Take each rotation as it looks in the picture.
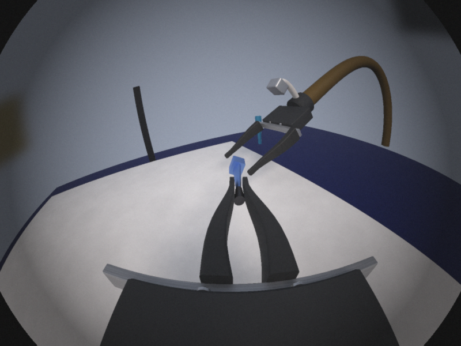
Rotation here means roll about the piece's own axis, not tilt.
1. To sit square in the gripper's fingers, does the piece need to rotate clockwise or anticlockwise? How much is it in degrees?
18 degrees anticlockwise
